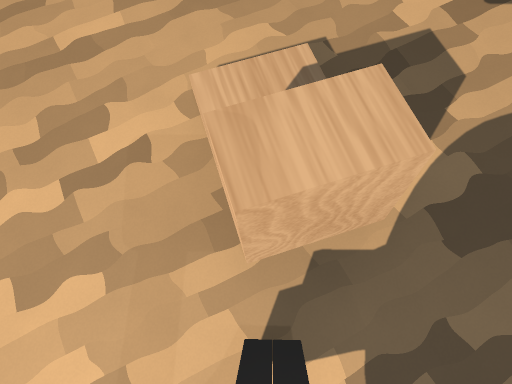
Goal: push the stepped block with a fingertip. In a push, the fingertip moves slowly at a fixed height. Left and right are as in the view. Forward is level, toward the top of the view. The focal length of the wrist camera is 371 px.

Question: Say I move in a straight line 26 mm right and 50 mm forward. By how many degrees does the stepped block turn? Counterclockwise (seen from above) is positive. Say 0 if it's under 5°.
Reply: 11

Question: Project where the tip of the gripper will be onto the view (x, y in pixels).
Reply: (340, 209)

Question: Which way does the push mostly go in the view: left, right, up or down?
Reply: up

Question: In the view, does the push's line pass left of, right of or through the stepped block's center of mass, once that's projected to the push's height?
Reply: Right of it

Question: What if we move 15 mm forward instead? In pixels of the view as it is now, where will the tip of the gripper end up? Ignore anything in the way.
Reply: (271, 306)

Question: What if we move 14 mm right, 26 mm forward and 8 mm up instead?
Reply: (315, 268)

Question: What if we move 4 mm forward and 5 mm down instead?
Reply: (272, 342)

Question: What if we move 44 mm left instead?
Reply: (134, 356)
